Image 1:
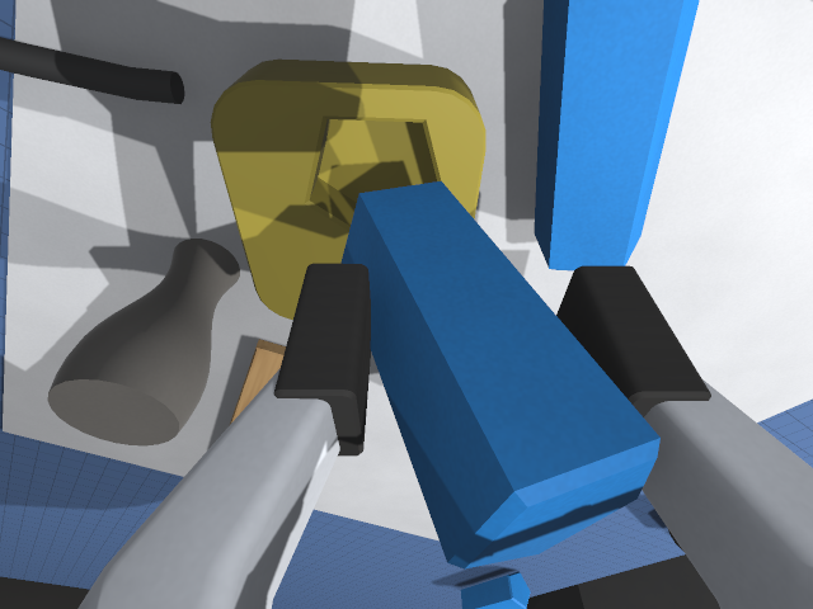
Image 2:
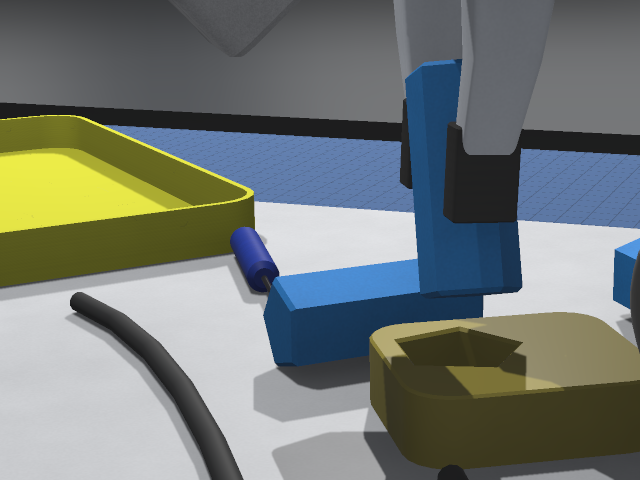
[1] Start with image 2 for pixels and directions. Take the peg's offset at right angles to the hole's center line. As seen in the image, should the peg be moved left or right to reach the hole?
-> Left
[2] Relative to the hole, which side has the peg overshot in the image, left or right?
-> Right
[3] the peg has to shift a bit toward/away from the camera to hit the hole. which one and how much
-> toward, 6.5 mm
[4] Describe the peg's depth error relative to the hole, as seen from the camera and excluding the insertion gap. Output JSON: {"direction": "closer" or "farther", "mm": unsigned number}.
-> {"direction": "farther", "mm": 6.5}
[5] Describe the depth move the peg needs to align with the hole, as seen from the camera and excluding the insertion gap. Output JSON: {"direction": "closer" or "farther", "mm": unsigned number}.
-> {"direction": "closer", "mm": 6.5}
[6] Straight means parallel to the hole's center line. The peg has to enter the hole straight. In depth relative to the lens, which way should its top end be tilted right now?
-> Toward the lens
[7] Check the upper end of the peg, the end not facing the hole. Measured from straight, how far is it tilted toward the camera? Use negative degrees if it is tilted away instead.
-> -18°
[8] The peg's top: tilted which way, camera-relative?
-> Away from the camera.
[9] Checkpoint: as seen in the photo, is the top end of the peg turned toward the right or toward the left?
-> left
